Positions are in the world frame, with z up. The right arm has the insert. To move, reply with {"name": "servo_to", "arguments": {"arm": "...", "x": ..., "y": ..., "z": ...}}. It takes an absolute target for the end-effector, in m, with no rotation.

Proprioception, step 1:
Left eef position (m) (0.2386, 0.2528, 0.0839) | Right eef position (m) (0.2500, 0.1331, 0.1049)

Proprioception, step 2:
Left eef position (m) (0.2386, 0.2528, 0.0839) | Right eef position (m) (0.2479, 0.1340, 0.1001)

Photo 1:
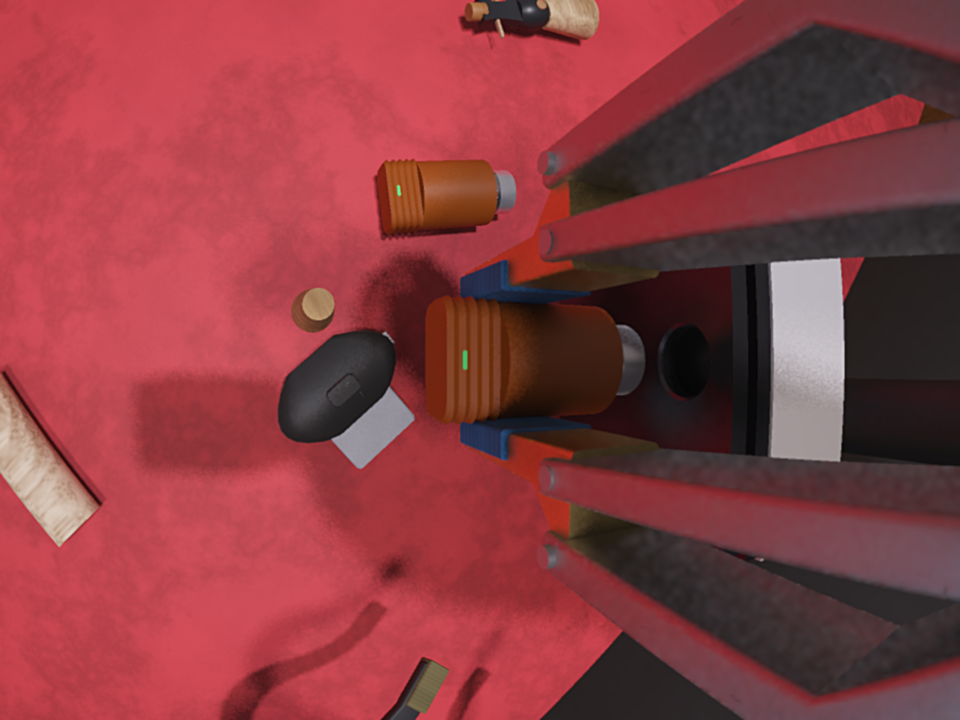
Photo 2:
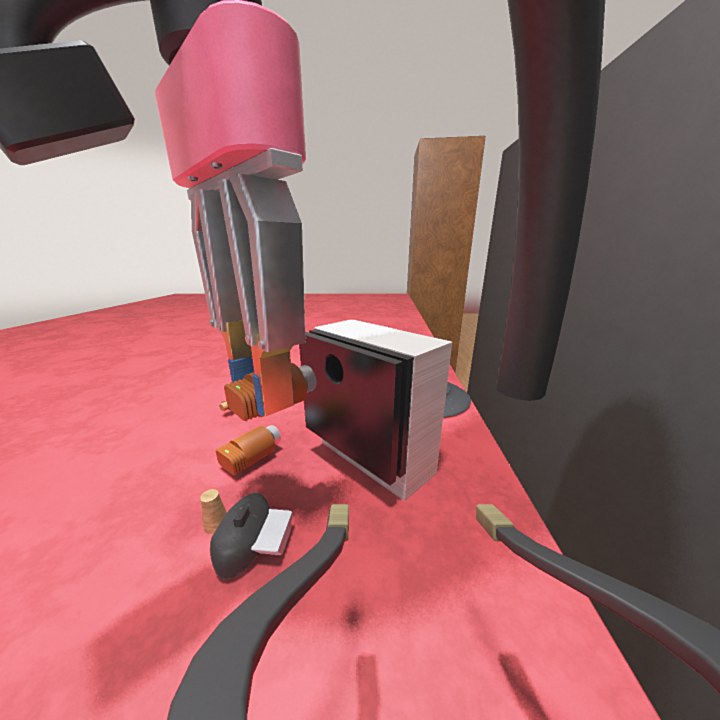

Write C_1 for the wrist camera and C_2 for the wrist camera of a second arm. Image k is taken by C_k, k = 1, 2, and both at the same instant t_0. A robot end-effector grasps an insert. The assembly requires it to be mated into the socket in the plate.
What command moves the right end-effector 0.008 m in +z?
{"name": "servo_to", "arguments": {"arm": "right", "x": 0.2479, "y": 0.1340, "z": 0.1081}}
